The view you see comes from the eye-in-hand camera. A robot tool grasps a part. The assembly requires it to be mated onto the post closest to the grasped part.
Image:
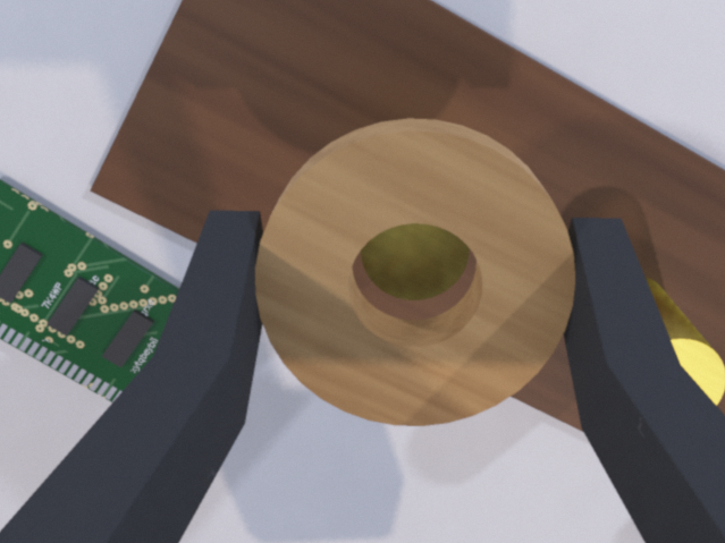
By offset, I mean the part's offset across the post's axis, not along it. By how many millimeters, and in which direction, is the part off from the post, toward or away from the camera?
3.0 mm toward the camera
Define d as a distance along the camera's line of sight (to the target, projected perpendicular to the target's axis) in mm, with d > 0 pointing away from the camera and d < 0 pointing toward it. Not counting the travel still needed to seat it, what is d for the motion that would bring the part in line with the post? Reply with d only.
3.0
